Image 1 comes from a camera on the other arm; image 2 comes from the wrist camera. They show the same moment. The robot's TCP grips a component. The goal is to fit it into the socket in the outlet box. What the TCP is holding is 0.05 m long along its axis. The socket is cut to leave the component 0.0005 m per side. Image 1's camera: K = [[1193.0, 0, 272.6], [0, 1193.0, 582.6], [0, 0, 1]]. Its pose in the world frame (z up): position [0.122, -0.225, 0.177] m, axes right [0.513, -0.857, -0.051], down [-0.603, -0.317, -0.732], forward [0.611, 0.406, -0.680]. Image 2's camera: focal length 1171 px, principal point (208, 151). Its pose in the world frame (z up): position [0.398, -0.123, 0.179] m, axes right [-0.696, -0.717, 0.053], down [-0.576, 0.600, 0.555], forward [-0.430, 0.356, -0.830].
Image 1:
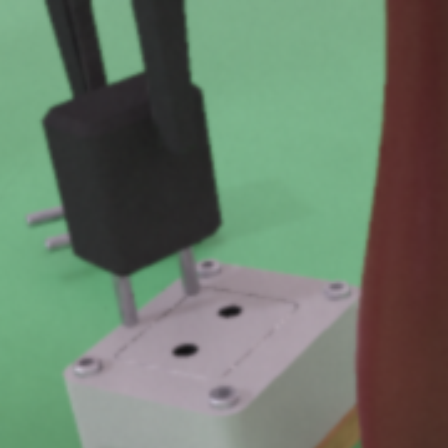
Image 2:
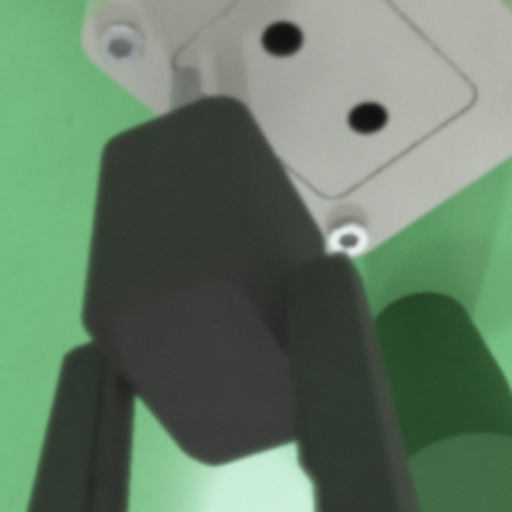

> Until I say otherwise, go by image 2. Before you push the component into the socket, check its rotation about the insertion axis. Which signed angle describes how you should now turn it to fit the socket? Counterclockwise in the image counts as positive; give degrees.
+17°
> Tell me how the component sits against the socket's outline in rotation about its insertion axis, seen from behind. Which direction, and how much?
Clockwise, 17 degrees
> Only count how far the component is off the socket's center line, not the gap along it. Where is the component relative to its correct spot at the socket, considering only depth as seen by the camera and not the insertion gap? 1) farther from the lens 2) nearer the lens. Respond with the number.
1
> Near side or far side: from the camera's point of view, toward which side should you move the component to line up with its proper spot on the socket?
Near side
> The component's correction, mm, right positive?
16.6 mm
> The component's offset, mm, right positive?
-16.6 mm
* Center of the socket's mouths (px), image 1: (208, 330)
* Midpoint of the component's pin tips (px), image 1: (161, 307)
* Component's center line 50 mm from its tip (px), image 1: (120, 96)
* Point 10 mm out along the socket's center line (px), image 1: (201, 291)
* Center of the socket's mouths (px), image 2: (326, 79)
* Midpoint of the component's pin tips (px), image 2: (215, 125)
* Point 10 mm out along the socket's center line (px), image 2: (331, 119)
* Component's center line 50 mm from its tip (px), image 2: (217, 378)
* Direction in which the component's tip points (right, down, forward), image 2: [0.00, -0.60, 0.80]
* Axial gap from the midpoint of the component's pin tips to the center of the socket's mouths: 0.2 mm
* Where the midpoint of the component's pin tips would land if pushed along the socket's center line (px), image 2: (215, 124)
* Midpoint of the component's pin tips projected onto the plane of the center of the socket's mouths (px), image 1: (162, 308)
